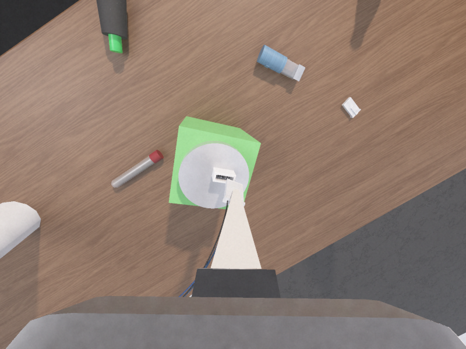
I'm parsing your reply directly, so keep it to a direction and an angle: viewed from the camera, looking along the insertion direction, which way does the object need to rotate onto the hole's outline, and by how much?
counterclockwise 9°
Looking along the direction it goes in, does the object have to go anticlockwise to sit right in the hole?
Yes
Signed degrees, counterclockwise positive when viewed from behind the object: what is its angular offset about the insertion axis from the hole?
-9
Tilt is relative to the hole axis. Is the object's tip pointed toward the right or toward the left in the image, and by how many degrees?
Toward the right, 12°
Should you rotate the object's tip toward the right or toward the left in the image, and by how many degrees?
Toward the left, 12°
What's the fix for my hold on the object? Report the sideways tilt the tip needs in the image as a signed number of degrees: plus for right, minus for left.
-12°
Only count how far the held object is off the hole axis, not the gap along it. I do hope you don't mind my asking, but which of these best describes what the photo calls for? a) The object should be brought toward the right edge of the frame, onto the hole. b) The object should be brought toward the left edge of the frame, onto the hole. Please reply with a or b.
b
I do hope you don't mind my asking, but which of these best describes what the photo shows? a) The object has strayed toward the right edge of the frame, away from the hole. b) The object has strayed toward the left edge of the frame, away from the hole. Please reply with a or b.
a
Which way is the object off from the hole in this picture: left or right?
right
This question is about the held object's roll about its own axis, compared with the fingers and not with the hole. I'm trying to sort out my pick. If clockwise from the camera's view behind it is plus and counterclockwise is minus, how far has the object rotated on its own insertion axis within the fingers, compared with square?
24°
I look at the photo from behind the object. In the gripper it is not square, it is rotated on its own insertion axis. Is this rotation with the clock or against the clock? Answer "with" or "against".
with
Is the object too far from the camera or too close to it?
Too far from the camera, by 6.3 mm.
